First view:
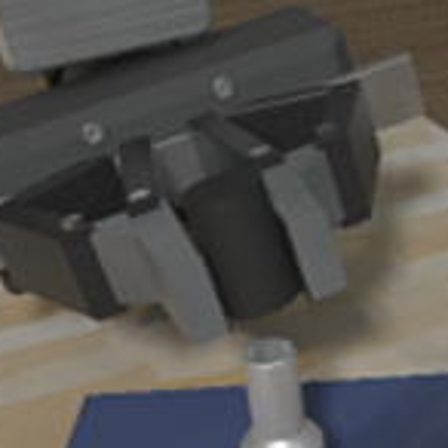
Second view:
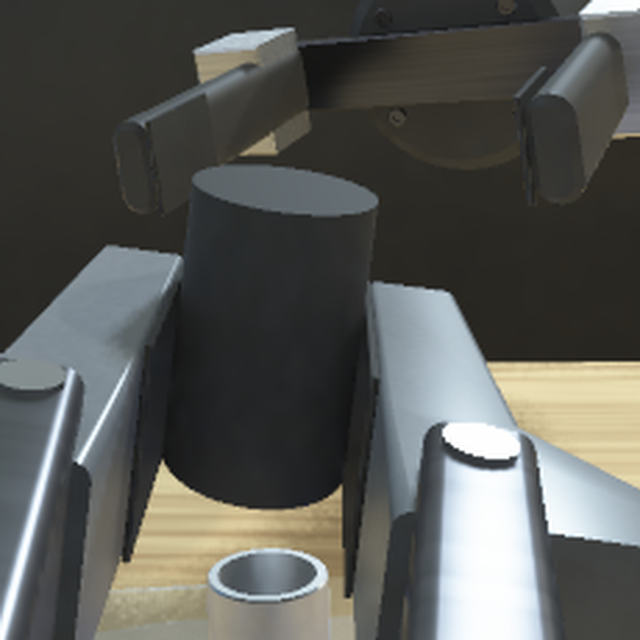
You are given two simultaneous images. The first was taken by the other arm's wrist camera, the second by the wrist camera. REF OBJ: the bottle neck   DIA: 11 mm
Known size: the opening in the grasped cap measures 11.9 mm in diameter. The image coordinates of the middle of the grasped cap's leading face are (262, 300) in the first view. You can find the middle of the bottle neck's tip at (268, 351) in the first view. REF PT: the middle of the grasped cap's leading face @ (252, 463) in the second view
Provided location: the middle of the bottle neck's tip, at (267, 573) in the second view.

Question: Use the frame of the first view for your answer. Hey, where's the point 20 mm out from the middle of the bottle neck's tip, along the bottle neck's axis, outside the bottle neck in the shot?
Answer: (255, 263)
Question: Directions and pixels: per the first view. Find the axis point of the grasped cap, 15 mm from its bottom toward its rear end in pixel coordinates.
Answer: (238, 233)
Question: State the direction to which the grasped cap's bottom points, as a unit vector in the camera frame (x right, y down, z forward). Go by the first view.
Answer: [0.24, 0.83, 0.50]
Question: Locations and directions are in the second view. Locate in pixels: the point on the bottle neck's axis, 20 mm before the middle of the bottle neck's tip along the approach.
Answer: (257, 348)
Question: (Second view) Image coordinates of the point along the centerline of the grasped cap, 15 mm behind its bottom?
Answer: (271, 300)
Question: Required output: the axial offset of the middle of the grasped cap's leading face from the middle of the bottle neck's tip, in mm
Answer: 10.5
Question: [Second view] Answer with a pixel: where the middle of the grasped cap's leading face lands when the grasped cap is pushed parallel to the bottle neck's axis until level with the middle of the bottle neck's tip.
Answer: (257, 584)
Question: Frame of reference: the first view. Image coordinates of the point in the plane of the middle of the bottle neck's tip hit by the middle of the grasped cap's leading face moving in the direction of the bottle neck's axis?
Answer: (269, 345)
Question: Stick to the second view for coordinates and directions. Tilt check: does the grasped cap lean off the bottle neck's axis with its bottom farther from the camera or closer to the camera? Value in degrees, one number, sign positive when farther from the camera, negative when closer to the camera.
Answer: 8
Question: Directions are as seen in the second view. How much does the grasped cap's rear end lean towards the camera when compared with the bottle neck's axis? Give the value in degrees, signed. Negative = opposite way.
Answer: 8
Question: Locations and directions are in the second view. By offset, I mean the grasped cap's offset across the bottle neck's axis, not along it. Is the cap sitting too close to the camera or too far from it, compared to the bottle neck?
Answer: Too close
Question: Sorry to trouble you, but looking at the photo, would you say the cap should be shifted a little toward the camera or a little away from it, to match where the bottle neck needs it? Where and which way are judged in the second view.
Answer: away
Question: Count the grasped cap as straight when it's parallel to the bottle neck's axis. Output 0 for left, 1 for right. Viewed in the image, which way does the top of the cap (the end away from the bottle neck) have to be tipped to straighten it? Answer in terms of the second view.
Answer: 0
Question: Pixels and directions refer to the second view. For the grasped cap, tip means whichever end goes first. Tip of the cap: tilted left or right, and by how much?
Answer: Left by 9°
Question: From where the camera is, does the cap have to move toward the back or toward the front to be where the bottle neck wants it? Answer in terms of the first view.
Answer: front
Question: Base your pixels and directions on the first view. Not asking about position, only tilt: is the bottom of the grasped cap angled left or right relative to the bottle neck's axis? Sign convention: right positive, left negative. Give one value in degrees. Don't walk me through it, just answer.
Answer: 11
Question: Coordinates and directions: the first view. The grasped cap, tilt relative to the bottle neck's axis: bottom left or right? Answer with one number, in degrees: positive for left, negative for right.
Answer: -11
